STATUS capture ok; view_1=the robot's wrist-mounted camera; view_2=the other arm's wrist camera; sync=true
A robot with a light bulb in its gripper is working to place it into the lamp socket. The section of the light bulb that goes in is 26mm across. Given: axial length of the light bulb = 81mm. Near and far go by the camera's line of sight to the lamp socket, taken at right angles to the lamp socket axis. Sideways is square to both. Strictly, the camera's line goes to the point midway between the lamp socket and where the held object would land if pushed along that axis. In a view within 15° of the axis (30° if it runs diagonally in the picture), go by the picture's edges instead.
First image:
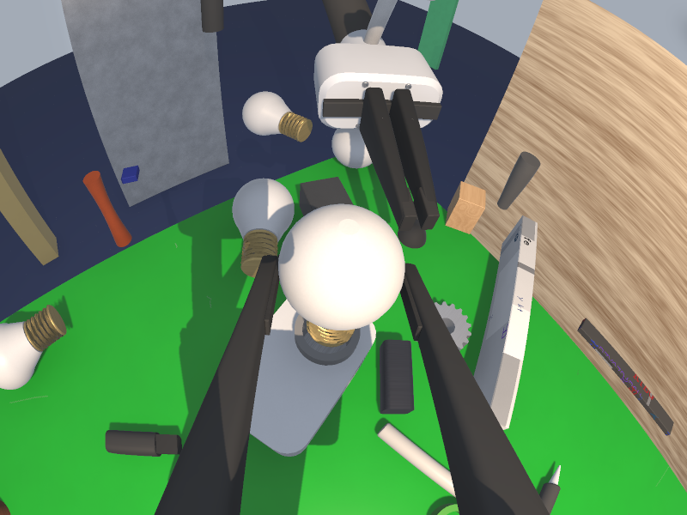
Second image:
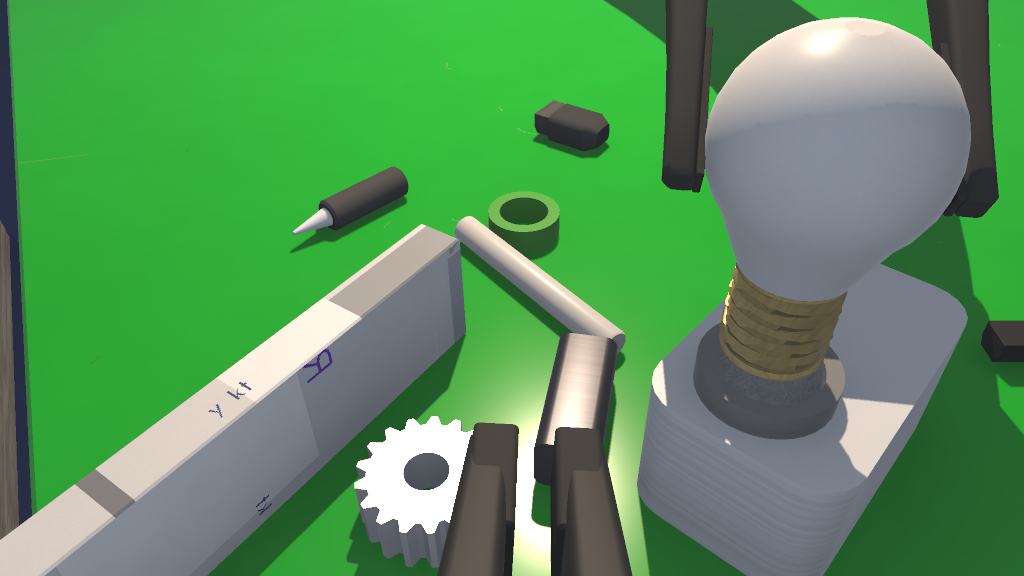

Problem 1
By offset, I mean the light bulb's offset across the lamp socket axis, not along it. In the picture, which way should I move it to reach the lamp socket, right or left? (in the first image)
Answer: left

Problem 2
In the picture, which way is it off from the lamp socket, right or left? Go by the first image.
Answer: right
